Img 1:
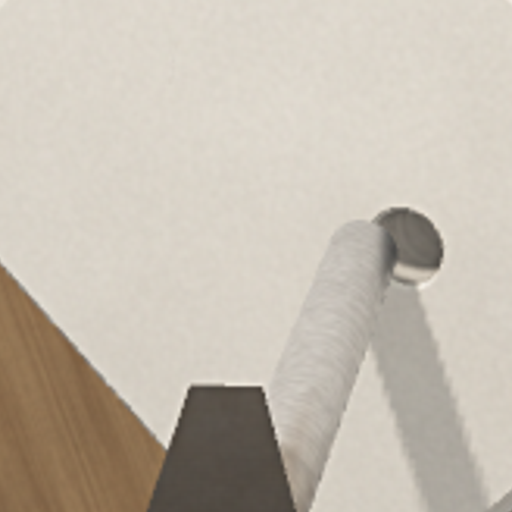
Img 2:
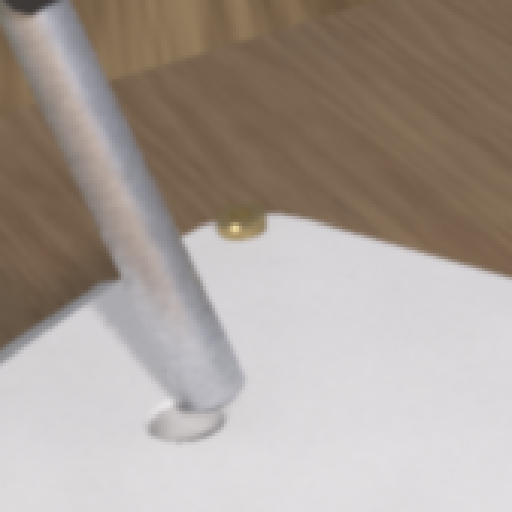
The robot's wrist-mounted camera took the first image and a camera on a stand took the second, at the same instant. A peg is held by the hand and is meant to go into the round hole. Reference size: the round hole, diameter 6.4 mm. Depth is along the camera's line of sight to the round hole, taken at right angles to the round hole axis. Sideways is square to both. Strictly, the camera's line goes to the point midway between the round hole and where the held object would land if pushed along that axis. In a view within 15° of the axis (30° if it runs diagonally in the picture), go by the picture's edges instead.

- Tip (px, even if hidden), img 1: (363, 250)
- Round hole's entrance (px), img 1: (404, 249)
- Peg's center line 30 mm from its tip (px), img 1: (297, 420)
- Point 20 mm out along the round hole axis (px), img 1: (294, 333)
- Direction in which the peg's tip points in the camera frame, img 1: [0.22, -0.39, 0.90]
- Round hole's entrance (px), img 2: (186, 418)
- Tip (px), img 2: (217, 396)
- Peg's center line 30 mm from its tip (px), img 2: (74, 94)
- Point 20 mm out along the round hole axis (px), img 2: (159, 212)
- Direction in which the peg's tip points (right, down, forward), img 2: [0.33, 0.85, 0.42]
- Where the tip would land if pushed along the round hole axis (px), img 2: (219, 415)
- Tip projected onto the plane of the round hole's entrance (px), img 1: (373, 243)
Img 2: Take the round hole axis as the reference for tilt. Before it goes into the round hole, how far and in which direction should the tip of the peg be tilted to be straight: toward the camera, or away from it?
4° away from the camera
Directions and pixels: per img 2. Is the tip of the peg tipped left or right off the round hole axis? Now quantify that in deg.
Right, 16 degrees
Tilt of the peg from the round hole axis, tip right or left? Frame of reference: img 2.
Right
